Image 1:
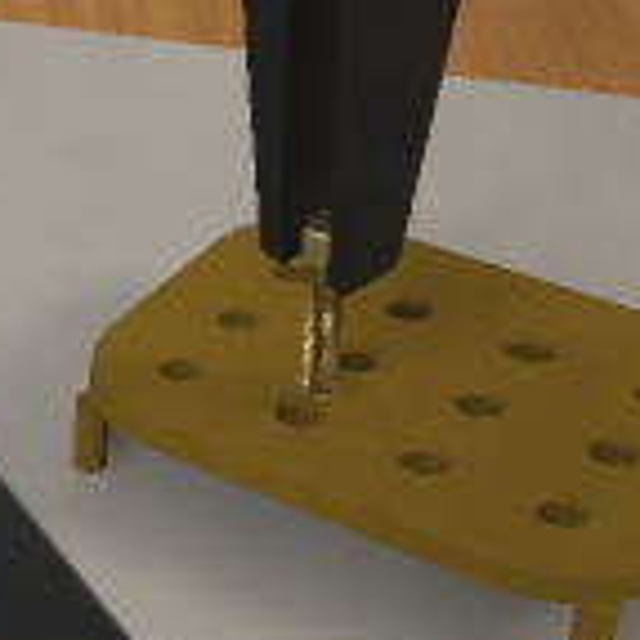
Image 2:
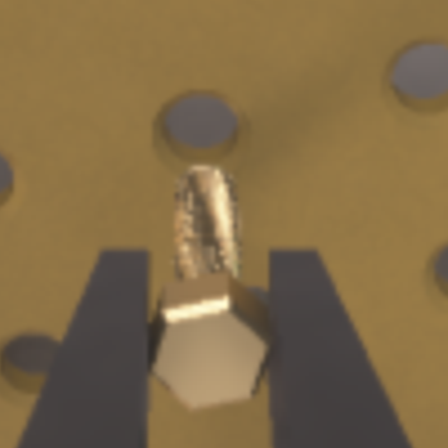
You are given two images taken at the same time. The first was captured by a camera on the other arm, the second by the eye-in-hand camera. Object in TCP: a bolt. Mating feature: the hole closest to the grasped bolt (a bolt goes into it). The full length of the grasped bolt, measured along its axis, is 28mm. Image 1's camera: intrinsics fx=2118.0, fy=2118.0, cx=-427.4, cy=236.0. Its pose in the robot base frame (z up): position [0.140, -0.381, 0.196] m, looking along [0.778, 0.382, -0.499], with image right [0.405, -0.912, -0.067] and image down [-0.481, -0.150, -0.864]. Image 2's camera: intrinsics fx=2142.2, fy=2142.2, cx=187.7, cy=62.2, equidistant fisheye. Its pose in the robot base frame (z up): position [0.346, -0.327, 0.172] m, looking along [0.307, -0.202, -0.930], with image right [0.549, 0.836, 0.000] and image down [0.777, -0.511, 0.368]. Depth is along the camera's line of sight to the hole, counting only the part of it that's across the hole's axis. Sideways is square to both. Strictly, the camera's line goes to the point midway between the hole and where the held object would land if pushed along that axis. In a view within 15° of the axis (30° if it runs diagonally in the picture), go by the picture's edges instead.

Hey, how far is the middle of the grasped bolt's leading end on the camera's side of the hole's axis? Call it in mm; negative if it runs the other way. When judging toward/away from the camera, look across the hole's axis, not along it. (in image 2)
-4.2

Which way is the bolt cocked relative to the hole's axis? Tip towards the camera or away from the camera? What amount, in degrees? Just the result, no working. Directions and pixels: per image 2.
Away, 1 degree

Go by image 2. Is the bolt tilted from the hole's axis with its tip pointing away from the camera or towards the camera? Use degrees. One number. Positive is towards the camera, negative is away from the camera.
-1

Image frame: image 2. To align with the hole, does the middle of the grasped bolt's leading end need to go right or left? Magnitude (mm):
Left, 0.3 mm

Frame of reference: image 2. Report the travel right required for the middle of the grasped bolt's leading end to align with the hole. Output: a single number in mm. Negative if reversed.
-0.3

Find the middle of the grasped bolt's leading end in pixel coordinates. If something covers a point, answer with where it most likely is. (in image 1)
[316, 389]

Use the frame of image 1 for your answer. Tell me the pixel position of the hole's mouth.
[297, 410]

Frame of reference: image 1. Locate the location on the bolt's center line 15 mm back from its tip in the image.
[326, 301]

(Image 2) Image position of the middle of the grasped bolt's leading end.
[206, 192]

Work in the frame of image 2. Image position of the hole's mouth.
[201, 135]

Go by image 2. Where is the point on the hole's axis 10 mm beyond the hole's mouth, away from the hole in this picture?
[202, 189]

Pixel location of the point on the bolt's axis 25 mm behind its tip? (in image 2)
[209, 341]

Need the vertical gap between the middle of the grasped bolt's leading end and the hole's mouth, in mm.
1.5 mm

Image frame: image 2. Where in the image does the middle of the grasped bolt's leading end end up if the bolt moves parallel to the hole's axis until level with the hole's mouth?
[206, 184]

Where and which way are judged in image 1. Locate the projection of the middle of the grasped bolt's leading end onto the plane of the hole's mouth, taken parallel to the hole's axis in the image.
[315, 398]

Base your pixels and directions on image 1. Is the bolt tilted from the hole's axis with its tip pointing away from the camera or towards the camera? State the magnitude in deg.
Away, 1 degree

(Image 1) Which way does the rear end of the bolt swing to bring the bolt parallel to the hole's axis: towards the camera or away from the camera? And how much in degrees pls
Away, 1 degree
